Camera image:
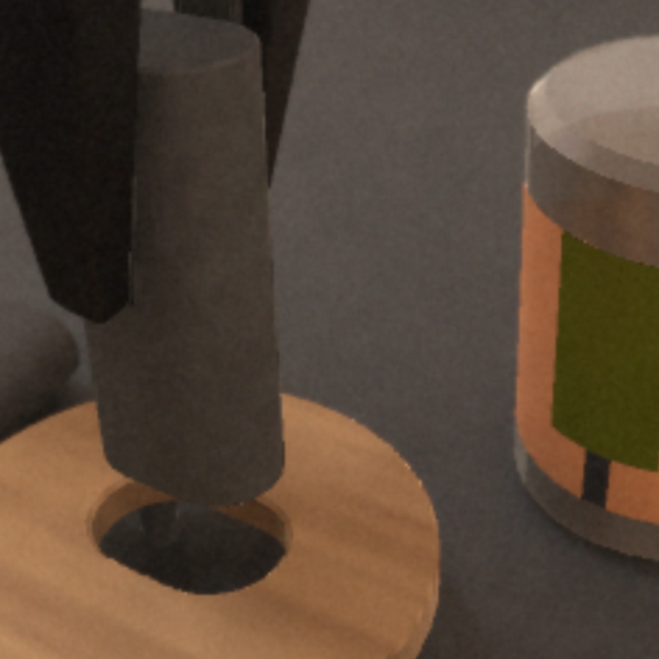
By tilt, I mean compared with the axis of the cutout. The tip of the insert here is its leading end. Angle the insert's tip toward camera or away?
away
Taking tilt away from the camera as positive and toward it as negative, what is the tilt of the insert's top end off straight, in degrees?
+2°
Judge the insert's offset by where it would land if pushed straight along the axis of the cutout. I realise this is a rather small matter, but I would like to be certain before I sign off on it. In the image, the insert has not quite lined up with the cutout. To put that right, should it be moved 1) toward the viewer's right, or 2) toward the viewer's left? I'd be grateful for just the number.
2
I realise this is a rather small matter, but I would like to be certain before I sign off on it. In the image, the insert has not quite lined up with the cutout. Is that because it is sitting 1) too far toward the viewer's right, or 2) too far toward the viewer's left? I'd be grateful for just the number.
1
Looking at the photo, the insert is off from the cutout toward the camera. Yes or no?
Yes
